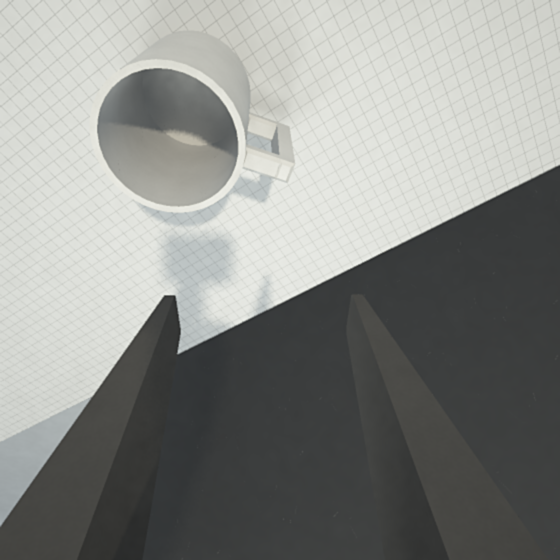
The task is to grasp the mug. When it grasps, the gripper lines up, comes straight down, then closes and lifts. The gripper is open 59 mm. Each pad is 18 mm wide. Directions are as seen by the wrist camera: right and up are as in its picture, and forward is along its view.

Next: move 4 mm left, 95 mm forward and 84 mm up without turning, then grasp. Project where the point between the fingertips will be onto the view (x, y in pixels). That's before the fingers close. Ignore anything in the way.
(263, 151)

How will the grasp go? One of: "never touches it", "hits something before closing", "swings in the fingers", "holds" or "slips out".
holds

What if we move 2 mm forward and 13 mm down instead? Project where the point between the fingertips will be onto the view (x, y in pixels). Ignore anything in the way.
(264, 349)

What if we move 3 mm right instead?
(271, 312)

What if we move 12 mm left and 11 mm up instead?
(229, 280)

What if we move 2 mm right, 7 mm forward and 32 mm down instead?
(270, 398)

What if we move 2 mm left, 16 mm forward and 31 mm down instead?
(259, 390)

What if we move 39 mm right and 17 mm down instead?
(376, 360)

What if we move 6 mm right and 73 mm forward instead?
(281, 301)

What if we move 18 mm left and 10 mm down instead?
(212, 342)
